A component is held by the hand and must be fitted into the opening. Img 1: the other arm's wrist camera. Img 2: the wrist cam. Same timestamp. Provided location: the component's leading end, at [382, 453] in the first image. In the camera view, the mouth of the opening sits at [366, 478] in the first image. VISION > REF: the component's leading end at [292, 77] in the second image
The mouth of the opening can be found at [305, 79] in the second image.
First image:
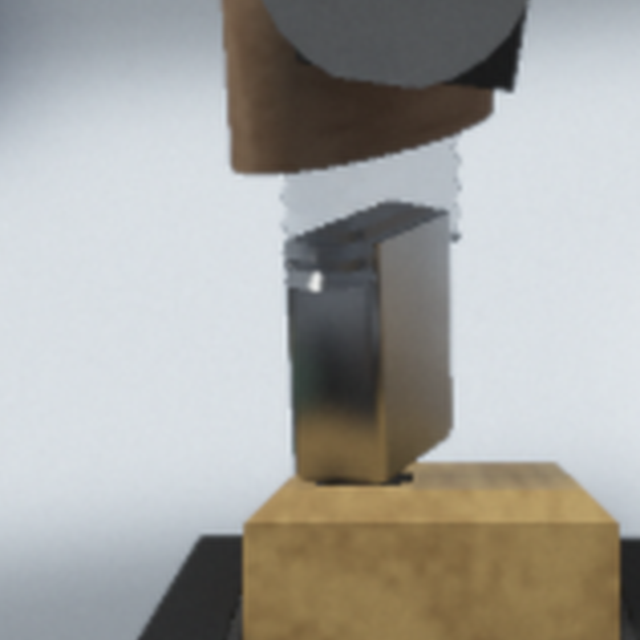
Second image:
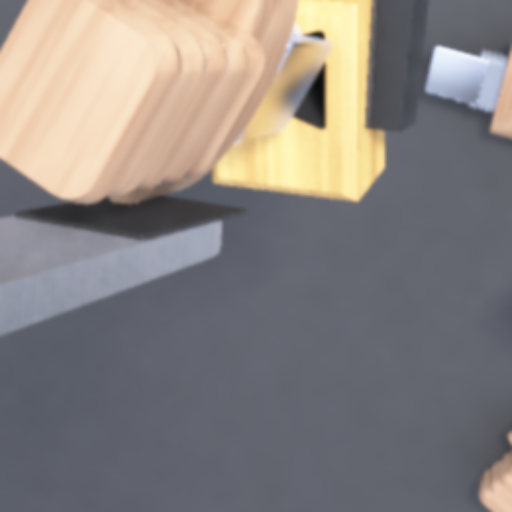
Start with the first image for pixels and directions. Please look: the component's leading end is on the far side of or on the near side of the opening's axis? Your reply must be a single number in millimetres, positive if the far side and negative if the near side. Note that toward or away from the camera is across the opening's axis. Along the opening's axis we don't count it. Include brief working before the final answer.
The first image: tip at [382, 453], opening at [366, 478]
The second image: tip at [292, 77], opening at [305, 79]
Let g be the gap along the axis, d the offset away from the first image's camera, and s the offset to the right in the first image
s ≈ 1.4 mm
In the first image it looks 2.2 mm out along the axis: 1.0 g + 0.08 d = 2.2
In the second image it looks -1.7 mm across the axis (down is positive): 0.78 d - 0.63 s = -1.7
Solving: g = 2.3 mm, d = -1.0 mm
So: -1.0

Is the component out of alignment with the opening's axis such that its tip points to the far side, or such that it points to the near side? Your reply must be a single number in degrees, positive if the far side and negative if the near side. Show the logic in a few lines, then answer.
If it were straight, the component would be seen about 87° from end-on
It's seen about 70° from end-on
Its rear end leans 87 - 70 = 17° to the near side, so its tip points to the far side
So: 17

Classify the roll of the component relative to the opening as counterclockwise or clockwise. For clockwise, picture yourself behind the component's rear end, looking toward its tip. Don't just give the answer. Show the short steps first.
Across its tip, its midline runs from [346, 447] to [419, 458]
Matched to the opening, that would run from [340, 453] to [424, 452]
So it's rolled about 26° clockwise
So: Clockwise

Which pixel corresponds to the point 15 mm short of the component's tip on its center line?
[378, 288]

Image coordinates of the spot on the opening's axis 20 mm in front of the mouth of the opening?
[366, 253]

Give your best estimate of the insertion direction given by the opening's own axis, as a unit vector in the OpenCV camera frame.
[0.00, 1.00, 0.01]

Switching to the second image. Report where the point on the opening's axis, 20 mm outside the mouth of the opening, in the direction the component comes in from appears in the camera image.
[260, 115]

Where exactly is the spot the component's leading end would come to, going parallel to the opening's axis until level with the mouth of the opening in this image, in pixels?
[297, 73]

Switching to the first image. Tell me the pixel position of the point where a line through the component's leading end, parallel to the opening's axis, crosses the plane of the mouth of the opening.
[382, 478]

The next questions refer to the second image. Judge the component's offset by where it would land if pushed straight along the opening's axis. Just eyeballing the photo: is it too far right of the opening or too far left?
It's too far left.

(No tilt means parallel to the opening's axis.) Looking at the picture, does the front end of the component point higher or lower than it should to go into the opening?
lower

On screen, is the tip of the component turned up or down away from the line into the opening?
down

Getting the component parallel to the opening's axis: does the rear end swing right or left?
Left

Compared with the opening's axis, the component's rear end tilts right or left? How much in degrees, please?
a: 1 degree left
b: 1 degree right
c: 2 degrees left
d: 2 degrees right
d
